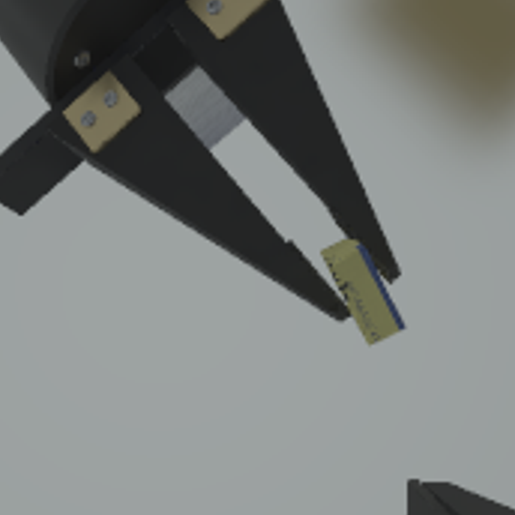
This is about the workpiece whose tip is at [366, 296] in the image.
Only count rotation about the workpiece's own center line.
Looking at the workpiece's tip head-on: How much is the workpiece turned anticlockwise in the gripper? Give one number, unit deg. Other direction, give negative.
-12.7

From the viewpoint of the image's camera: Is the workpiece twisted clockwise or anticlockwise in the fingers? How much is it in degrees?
12.7° clockwise

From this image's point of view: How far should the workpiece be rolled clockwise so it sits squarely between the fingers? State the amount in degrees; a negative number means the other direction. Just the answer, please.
-12.7

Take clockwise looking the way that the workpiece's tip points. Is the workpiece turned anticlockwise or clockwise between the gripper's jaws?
anticlockwise
